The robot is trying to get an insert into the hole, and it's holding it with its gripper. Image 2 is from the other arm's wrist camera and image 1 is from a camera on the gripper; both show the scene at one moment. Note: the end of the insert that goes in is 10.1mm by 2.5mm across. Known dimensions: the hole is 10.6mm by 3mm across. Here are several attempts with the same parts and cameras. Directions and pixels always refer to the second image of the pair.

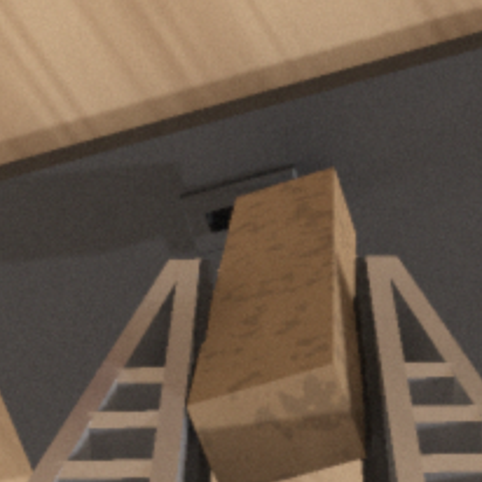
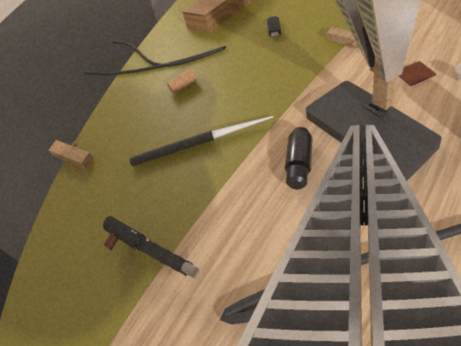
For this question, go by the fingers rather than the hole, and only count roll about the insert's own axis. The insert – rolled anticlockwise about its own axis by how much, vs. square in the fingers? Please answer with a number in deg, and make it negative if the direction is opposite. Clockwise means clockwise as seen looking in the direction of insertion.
+17

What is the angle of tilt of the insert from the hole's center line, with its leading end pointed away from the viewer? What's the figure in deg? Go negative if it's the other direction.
-1

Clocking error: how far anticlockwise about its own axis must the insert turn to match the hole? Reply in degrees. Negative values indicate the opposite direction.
-2

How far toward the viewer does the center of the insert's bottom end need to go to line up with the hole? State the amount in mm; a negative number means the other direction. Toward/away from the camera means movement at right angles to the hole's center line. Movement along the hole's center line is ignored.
-4.2

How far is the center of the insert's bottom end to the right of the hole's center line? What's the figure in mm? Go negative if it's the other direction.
+6.0
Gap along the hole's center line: 1.4 mm

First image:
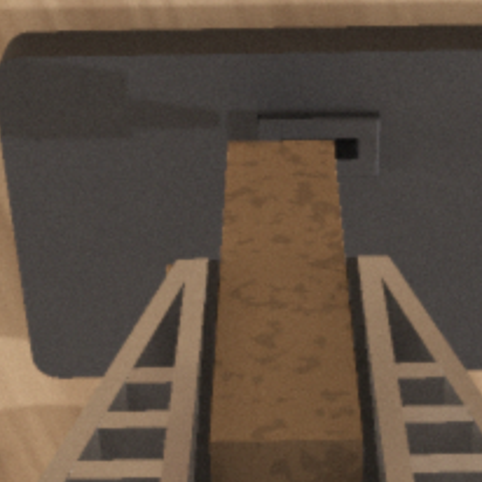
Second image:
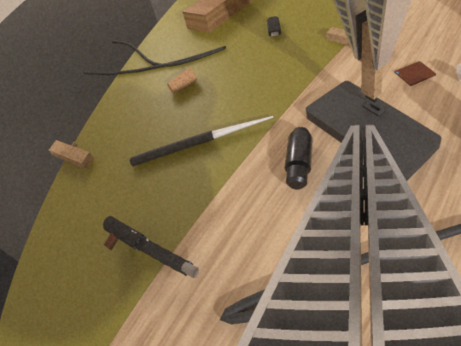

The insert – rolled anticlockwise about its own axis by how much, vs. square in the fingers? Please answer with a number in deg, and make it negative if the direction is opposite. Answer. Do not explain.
0

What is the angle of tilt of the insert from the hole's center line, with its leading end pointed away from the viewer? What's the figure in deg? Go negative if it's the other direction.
0

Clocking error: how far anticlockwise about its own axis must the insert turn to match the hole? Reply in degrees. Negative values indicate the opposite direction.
0

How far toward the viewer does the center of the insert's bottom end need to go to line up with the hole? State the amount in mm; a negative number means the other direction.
+4.4

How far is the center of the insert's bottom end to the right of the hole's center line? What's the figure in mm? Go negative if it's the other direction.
-2.9
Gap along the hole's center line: 4.1 mm

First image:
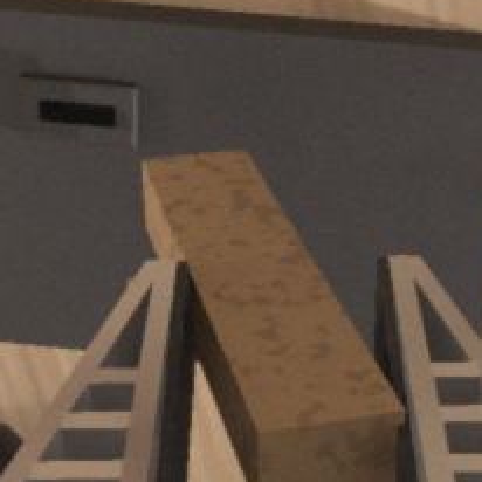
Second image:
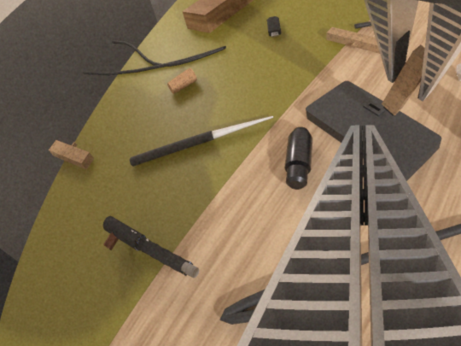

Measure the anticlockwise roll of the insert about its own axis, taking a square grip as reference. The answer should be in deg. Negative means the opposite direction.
0

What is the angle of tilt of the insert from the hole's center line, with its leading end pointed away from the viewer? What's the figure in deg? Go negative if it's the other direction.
+14

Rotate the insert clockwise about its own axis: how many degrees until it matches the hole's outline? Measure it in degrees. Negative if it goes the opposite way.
+4

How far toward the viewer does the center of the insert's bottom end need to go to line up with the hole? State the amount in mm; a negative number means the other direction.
-12.3

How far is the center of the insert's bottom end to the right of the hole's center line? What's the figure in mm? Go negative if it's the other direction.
+11.2
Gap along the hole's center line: 8.7 mm

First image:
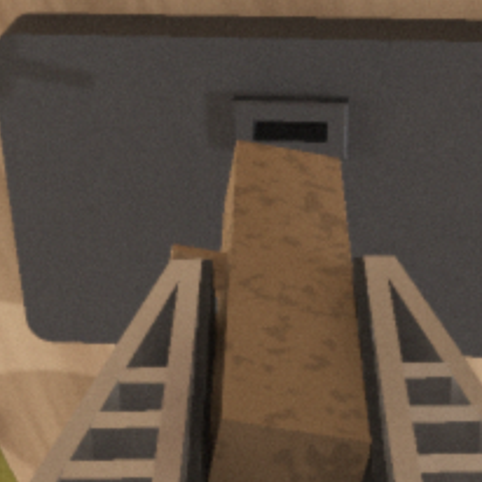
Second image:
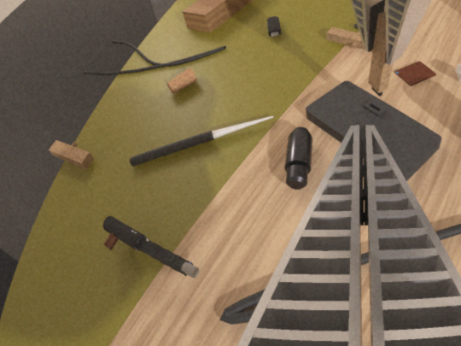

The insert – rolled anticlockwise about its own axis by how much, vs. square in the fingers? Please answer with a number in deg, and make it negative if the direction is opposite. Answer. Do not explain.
-12

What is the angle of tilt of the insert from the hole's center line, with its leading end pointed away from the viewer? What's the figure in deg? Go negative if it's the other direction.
+3

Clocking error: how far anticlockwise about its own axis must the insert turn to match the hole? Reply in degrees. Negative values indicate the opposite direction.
+12

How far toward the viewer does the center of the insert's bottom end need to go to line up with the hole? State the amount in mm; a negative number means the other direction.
+1.3

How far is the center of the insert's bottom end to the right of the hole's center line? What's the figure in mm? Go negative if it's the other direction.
+1.2
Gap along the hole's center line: 14.5 mm

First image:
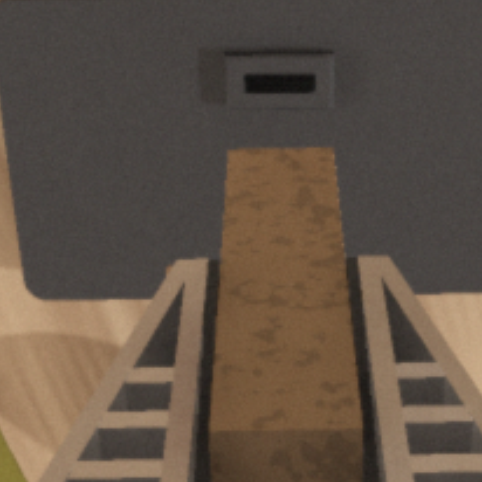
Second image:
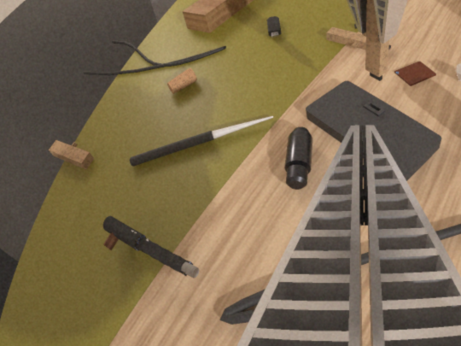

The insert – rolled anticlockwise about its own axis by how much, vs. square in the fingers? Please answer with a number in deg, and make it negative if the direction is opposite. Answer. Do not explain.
0

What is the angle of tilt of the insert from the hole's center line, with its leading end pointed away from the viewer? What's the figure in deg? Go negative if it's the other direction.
0

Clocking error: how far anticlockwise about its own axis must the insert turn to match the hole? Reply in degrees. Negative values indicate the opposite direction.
0

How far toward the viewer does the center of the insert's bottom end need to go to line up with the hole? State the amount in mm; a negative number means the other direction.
0.0

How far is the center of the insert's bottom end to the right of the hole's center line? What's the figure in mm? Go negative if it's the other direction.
0.0
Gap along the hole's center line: 29.5 mm

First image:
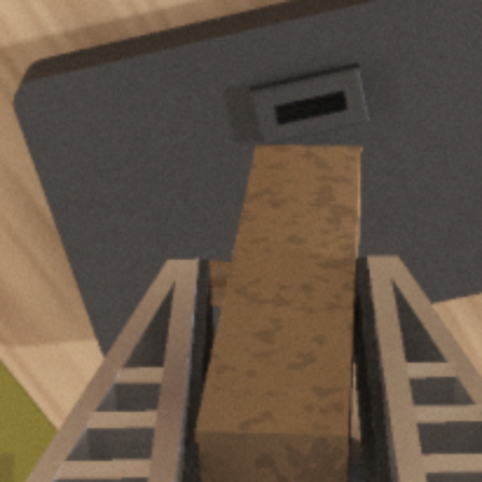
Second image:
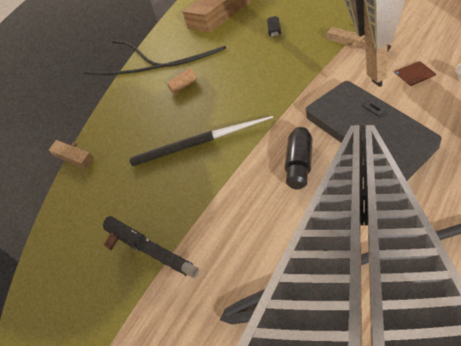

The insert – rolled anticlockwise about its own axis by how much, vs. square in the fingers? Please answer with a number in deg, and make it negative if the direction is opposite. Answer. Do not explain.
0

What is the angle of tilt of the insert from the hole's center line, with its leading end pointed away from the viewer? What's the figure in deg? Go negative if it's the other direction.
-3

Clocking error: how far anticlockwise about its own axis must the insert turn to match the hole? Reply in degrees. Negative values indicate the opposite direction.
+12

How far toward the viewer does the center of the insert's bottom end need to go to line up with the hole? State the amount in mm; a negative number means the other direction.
+1.5

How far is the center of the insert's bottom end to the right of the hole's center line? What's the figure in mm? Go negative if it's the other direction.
+1.0
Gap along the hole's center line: 22.8 mm
